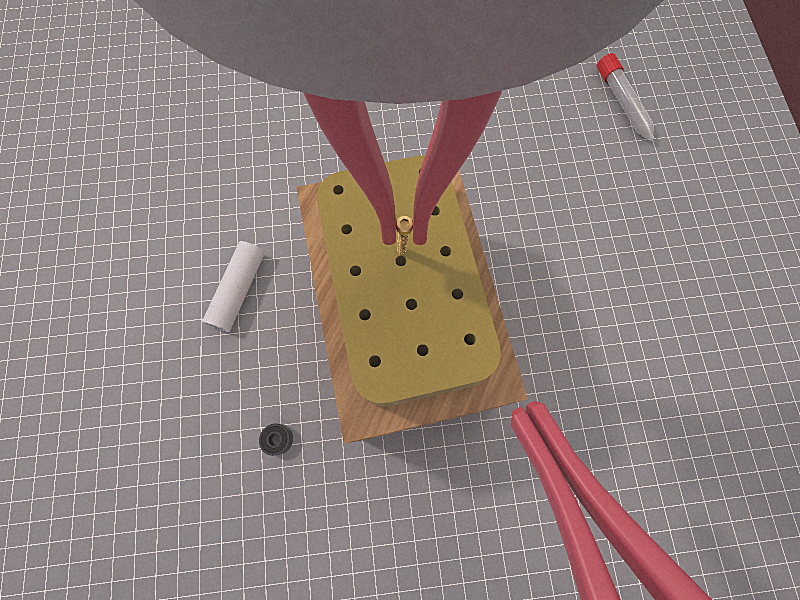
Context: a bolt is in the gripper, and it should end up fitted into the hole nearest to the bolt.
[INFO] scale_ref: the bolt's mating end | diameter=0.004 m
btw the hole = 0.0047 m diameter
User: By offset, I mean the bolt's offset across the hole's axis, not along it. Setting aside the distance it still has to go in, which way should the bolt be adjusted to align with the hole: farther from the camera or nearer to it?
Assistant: Nearer
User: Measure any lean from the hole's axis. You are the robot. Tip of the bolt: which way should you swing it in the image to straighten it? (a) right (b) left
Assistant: a
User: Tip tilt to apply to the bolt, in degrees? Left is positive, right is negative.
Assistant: -2°
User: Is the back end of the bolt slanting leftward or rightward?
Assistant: It slants rightward.
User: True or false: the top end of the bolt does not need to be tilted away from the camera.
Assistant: False
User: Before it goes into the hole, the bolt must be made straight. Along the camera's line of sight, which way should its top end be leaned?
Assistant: Away from the camera
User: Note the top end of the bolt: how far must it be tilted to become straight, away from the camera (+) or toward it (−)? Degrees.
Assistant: 5°
